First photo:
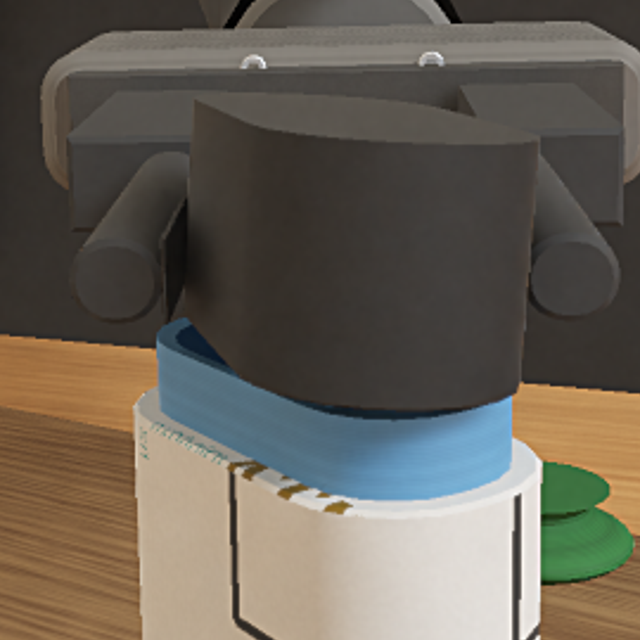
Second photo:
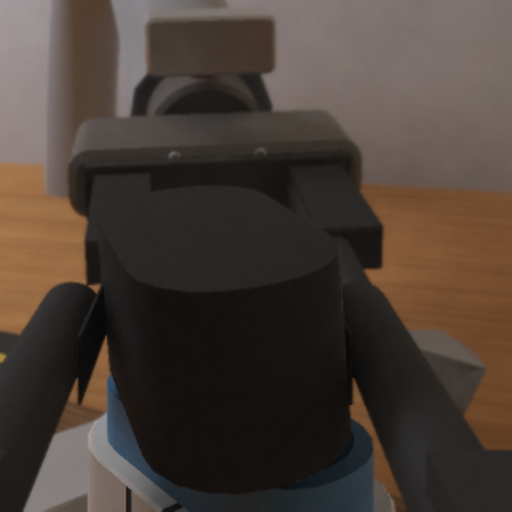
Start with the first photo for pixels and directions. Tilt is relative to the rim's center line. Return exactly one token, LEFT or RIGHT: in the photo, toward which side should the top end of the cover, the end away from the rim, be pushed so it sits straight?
LEFT
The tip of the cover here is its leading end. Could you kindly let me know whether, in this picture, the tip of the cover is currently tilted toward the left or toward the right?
The tip is tilted toward the left.
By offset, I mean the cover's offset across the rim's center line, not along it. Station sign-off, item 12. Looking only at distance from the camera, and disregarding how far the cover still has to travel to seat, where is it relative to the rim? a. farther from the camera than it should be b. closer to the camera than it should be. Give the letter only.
b
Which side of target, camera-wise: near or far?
Near.
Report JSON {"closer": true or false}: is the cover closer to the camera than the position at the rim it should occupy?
{"closer": true}
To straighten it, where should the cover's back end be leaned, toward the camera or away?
It should be leaned toward the camera.
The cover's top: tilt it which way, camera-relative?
Toward the camera.
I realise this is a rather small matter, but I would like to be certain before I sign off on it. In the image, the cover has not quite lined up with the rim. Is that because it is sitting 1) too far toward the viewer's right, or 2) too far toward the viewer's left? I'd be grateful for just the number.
1
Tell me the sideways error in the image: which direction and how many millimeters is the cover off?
Right, 1.8 mm
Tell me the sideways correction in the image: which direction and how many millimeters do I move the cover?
Left, 1.8 mm
